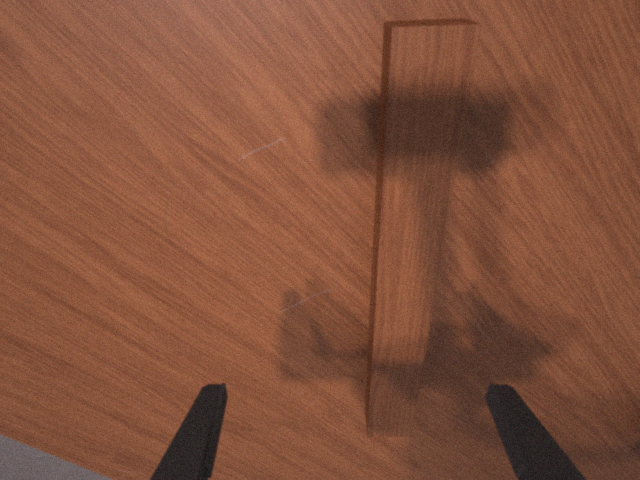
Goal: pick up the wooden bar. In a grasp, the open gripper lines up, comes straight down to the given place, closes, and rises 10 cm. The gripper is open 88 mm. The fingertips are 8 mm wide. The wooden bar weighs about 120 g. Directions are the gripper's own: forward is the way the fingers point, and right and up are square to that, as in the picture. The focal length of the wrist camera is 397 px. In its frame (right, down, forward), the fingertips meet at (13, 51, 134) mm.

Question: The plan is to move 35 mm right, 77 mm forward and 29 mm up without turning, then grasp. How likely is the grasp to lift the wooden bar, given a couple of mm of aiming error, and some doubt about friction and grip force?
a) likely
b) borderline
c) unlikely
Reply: c

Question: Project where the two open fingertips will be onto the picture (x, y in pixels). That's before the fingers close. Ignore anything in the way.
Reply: (328, 204) and (518, 205)

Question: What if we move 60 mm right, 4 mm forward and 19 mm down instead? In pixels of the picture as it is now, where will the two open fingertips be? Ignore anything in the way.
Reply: (395, 412) and (628, 412)

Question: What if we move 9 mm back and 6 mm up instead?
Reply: (219, 404) and (501, 404)

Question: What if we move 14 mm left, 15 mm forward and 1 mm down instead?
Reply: (195, 357) and (433, 357)

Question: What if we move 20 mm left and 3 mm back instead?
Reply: (164, 396) and (429, 396)
